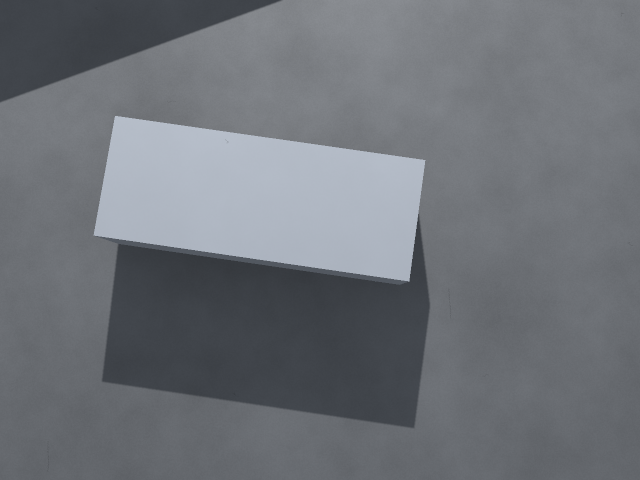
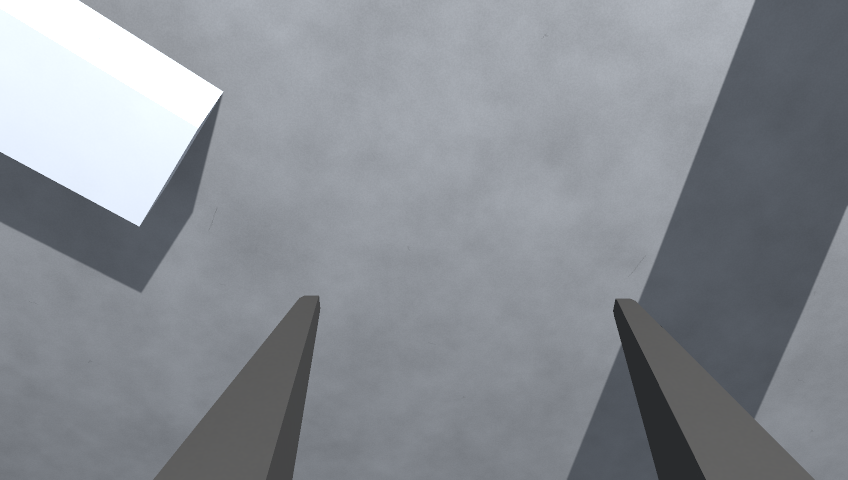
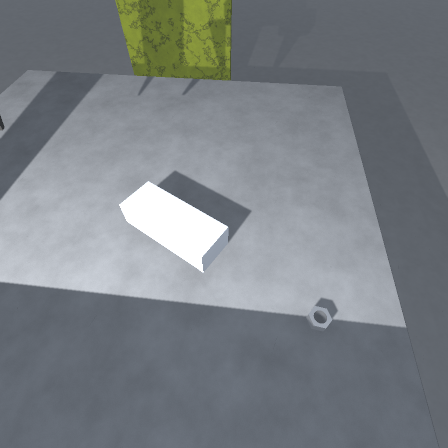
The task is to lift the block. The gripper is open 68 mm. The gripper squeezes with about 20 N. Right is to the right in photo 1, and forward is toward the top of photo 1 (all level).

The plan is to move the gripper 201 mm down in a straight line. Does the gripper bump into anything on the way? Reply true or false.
true
